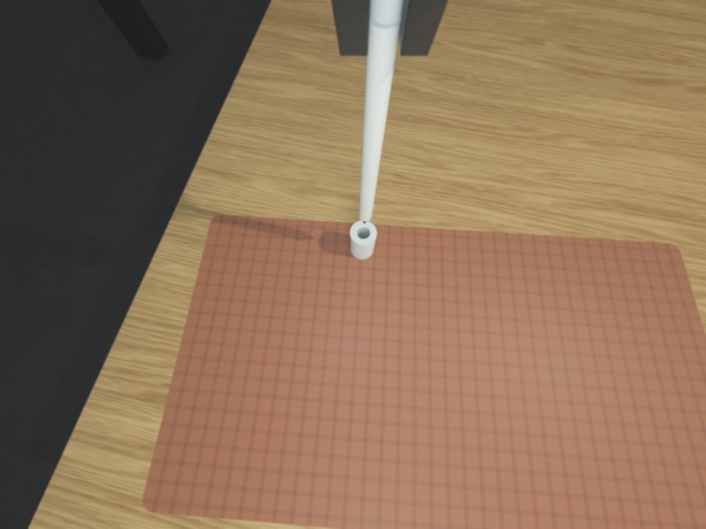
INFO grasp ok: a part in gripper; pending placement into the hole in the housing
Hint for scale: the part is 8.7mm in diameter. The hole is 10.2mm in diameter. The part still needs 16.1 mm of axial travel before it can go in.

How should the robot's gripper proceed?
It's lined up and straight, so push it straight in.
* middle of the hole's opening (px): (363, 232)
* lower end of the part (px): (364, 223)
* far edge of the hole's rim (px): (364, 226)
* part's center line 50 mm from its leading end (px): (368, 182)
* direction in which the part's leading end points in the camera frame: [0.00, 0.29, 0.96]
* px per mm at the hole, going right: 1.3
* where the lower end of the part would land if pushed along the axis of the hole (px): (363, 232)
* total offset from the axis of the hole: 0.01 cm
